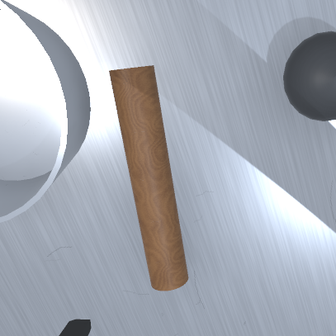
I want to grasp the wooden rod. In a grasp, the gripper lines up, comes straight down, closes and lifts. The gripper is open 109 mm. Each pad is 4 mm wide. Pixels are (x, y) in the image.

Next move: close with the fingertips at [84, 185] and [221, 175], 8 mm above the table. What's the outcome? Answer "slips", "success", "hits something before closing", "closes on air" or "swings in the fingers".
success
